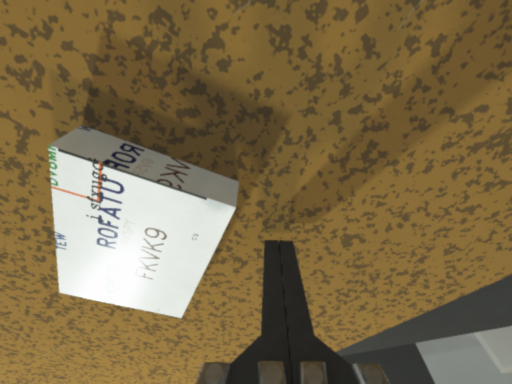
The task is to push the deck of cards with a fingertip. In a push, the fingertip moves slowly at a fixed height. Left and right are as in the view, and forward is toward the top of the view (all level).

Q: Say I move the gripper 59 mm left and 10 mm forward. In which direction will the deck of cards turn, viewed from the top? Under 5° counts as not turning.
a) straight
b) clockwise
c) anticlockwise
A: c

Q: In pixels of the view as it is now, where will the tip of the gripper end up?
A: (137, 235)

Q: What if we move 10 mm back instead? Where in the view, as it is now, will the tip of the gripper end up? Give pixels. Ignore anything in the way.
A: (276, 265)

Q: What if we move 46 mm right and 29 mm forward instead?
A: (405, 198)
